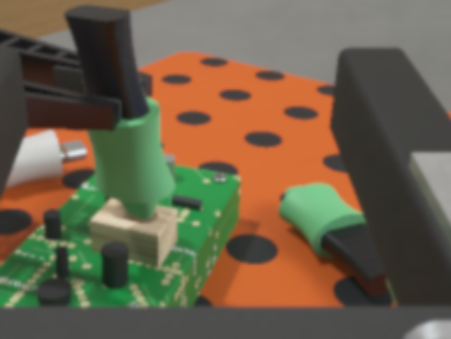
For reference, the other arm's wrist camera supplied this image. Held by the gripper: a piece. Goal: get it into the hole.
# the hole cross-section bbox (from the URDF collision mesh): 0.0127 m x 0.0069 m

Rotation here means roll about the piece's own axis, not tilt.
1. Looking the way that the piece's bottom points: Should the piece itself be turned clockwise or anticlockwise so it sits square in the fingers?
anticlockwise
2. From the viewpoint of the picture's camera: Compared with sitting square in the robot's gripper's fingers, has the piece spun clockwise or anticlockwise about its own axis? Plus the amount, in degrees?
clockwise, 20.1°
